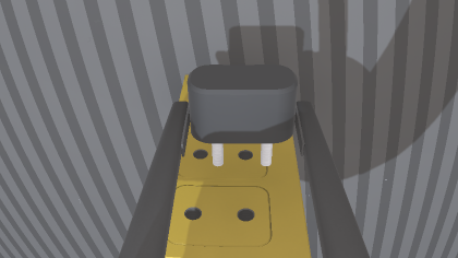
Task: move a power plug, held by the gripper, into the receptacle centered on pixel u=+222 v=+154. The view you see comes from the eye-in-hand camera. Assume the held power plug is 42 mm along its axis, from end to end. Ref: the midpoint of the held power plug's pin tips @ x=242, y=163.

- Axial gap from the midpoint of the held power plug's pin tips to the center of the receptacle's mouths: 3 mm
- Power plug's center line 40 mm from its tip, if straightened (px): x=242, y=82
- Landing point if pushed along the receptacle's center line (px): x=242, y=169

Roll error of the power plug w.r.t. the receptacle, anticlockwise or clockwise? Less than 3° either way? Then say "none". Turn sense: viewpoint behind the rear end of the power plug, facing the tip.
none

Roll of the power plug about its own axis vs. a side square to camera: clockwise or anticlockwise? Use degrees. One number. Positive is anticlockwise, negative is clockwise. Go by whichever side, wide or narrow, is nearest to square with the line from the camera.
1

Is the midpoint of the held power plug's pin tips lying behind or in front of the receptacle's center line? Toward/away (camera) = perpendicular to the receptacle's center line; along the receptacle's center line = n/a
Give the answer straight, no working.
In front

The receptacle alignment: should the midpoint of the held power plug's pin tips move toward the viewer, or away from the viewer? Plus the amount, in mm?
Away, 9 mm
